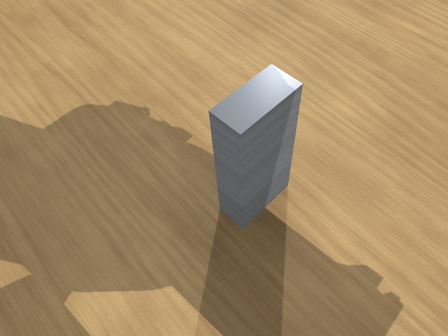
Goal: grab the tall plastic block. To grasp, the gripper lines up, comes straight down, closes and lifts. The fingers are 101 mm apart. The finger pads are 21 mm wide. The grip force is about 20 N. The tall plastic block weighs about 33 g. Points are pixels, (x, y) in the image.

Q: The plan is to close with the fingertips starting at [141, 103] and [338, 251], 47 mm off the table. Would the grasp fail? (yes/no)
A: no
